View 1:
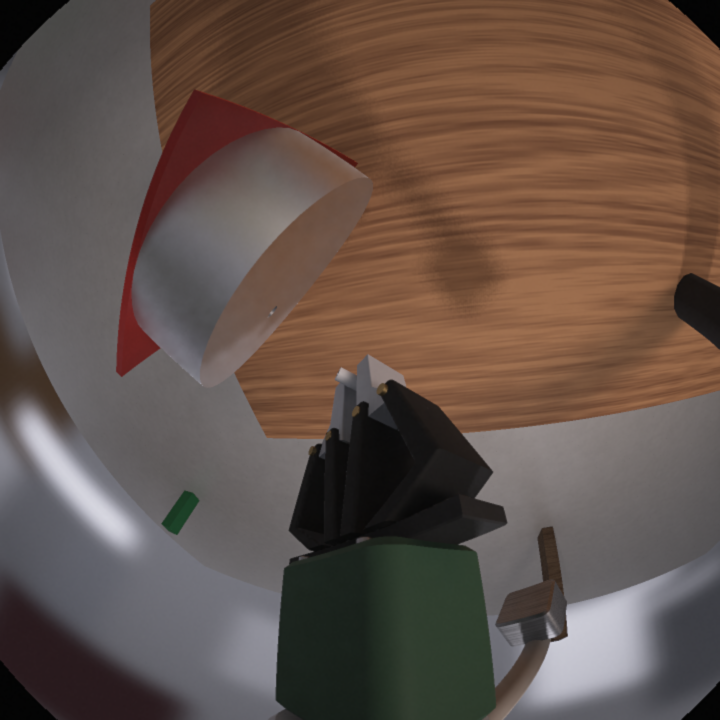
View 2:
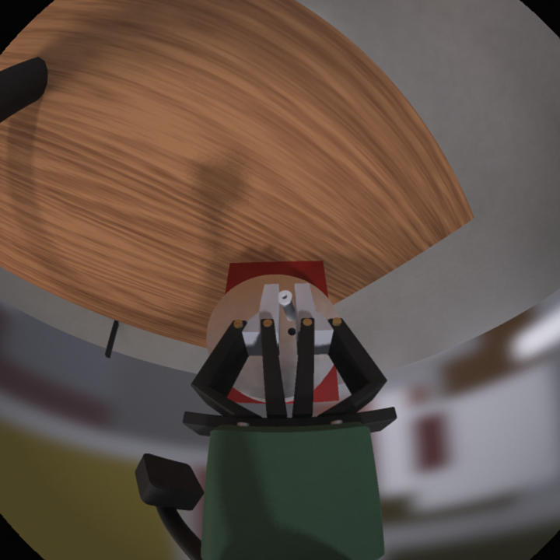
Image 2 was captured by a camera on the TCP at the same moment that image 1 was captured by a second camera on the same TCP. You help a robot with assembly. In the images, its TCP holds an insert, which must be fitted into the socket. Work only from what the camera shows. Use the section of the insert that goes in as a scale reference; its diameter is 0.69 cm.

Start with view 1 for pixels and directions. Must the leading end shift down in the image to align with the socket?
No

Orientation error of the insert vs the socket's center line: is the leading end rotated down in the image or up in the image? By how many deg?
11 degrees down

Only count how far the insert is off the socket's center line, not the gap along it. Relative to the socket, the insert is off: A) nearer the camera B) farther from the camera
A

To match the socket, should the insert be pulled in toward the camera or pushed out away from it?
Pushed out

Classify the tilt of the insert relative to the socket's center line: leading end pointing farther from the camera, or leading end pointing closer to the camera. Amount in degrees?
3 degrees farther

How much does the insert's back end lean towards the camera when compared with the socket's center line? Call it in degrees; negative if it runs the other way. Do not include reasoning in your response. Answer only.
+3
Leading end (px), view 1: (337, 373)
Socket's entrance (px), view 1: (272, 311)
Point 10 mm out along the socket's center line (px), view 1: (287, 324)
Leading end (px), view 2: (291, 316)
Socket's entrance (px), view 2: (291, 331)
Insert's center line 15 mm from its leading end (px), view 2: (287, 305)
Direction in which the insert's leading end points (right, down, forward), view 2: [0.20, 0.61, 0.77]
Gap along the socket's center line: 44.3 mm
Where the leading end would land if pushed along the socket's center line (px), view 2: (291, 339)
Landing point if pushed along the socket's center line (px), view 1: (265, 316)
